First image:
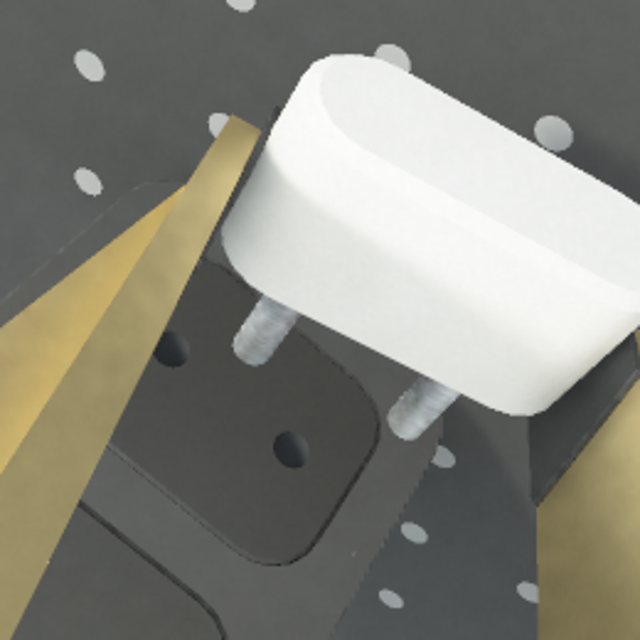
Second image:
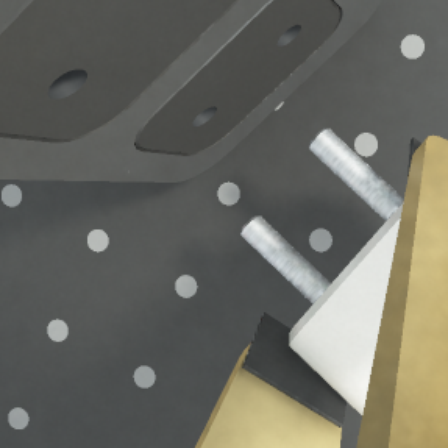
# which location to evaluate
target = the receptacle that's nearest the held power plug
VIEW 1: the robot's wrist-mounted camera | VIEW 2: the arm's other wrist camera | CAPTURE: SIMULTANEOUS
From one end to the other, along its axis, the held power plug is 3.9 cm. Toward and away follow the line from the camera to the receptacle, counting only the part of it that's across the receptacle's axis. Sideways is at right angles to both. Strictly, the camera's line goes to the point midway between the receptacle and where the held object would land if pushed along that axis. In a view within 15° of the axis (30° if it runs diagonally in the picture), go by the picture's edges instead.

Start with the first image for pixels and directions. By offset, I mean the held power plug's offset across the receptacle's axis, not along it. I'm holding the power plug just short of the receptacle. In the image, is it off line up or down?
down
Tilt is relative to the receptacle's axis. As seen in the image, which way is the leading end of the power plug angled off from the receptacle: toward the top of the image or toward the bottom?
bottom
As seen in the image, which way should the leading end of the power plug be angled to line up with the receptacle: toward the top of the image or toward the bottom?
top
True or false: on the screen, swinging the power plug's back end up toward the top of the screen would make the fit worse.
True
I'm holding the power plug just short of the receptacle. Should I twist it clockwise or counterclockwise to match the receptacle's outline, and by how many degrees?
Clockwise, 13.3 degrees.
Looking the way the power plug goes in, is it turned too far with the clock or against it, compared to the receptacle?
Against it
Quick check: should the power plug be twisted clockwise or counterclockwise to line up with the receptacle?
clockwise
